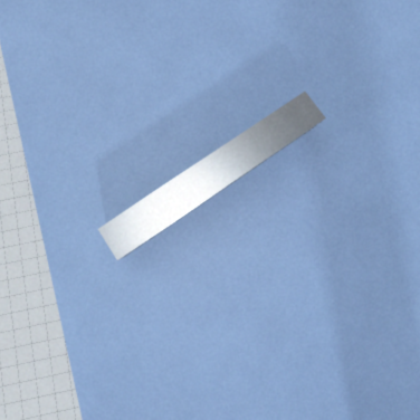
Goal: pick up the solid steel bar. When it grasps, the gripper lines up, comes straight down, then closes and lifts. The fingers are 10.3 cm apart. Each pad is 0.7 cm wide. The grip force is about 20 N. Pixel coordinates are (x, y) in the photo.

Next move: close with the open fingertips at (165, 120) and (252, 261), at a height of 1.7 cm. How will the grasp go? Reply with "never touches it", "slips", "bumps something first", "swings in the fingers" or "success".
success
